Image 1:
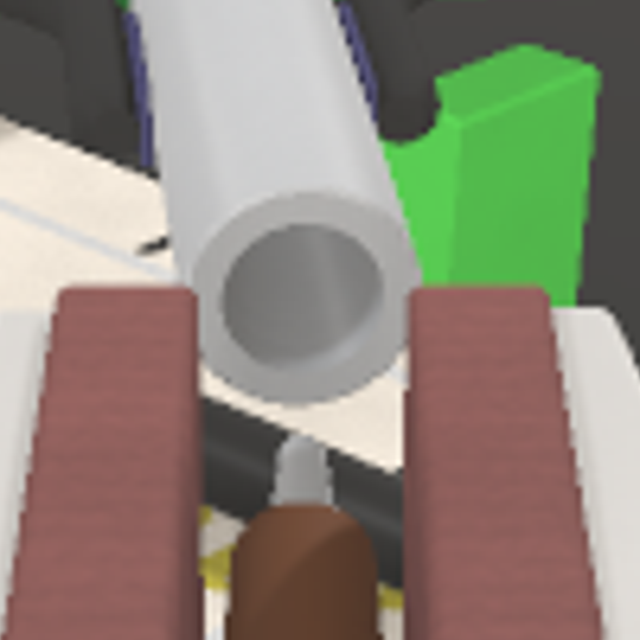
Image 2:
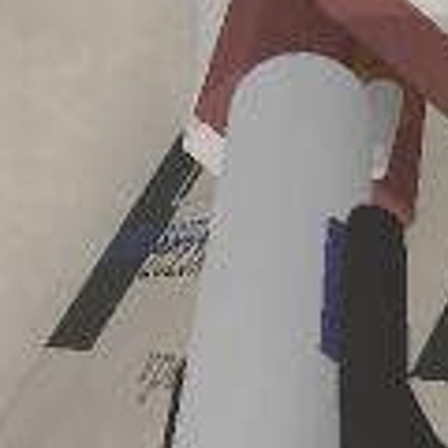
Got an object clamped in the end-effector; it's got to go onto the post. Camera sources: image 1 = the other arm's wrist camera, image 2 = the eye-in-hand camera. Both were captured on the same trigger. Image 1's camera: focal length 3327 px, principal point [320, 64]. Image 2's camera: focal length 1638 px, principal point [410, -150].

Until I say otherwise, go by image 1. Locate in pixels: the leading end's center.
[303, 299]

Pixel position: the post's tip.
[302, 455]

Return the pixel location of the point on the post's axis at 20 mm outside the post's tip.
[302, 286]

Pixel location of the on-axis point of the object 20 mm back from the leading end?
[265, 147]

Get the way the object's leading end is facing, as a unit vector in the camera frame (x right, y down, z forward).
[0.11, 0.35, -0.93]

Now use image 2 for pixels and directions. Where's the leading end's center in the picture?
[301, 114]

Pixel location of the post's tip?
[373, 168]

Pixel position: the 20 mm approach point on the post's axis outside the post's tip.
[351, 326]

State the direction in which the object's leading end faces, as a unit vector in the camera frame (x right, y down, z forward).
[-0.02, -0.36, 0.93]

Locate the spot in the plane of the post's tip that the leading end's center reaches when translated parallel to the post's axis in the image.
[302, 109]

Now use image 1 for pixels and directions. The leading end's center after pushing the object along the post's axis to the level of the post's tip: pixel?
[303, 305]

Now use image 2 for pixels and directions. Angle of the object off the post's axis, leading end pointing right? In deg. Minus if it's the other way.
-3.8

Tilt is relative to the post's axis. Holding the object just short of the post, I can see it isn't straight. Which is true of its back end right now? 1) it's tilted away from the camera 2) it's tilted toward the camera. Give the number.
2

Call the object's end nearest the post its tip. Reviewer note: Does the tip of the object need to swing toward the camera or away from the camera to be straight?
The tip needs to swing 4.5° toward the camera.

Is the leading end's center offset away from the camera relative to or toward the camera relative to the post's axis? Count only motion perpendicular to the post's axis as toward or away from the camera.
Toward

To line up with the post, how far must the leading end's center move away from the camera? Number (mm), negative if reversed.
4.8

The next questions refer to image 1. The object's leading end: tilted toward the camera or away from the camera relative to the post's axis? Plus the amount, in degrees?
Toward, 0.5 degrees
